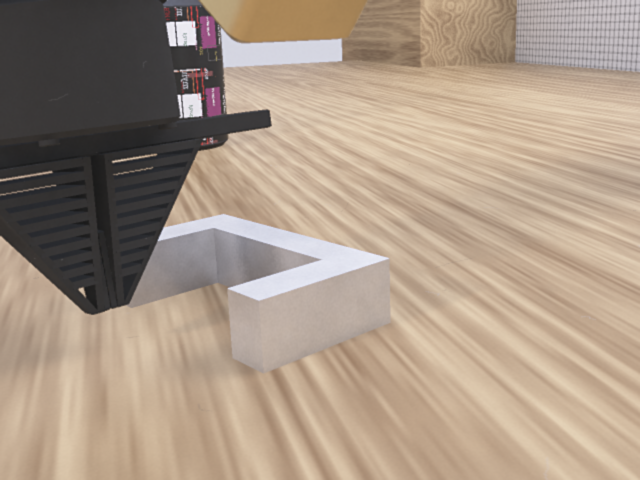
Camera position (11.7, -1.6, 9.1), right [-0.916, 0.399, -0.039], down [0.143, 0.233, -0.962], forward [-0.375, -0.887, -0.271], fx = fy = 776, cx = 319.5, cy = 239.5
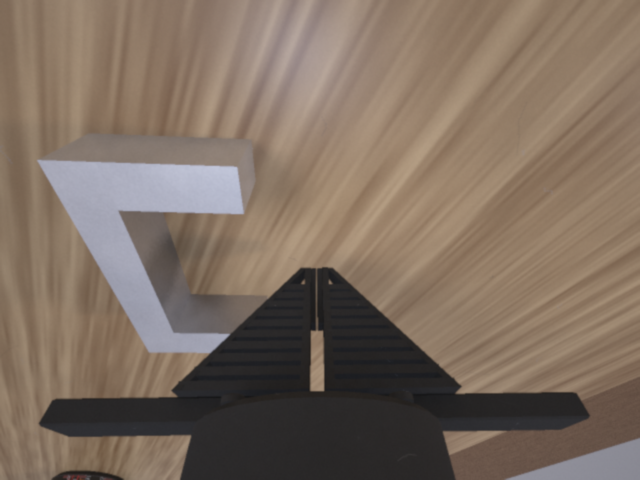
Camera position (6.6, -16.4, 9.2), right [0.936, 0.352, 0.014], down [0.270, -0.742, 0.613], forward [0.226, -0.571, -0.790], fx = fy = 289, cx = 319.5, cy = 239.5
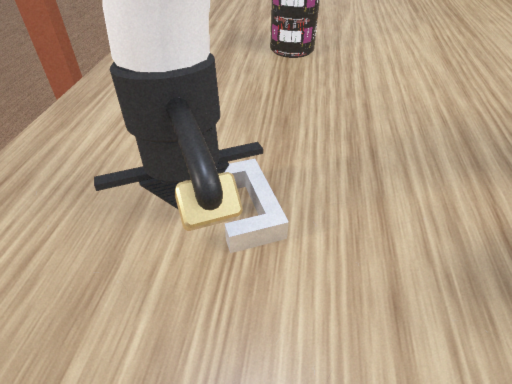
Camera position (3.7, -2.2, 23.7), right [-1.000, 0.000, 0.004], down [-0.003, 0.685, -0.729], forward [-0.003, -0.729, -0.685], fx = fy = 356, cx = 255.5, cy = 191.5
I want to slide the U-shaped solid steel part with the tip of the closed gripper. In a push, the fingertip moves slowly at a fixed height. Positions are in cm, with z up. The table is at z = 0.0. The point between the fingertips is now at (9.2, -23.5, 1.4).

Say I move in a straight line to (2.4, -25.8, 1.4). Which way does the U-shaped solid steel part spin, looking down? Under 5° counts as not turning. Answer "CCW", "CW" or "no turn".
no turn

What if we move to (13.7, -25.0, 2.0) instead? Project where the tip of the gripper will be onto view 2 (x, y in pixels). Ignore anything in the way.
(404, 331)

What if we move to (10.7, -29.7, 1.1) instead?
(302, 355)

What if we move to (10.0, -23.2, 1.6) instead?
(339, 274)
